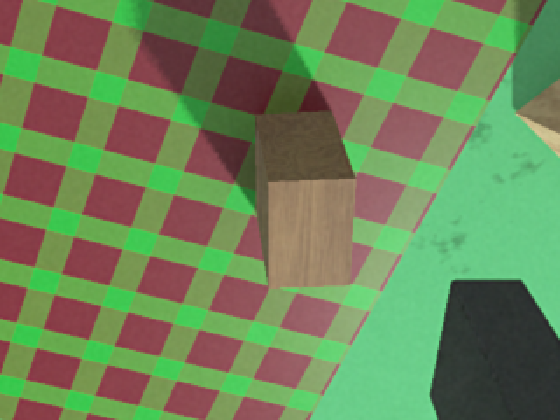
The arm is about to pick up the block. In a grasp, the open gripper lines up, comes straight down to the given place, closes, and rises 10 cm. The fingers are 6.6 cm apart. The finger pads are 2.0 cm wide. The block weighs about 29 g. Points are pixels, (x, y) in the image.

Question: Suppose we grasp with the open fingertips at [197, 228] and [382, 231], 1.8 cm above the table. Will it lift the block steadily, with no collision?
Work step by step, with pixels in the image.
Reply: Way in: clear.
The fingers overlap it by 2.3 cm from their tips.
Width at the pads: 2.6 cm
Once gripped, the pads press on it head-on.
Weight: about 29 g
Center of mass: [301, 197], 1.7 cm horizontally from the middle of where it's gripped
The pads can hold that.
Answer: Yes.
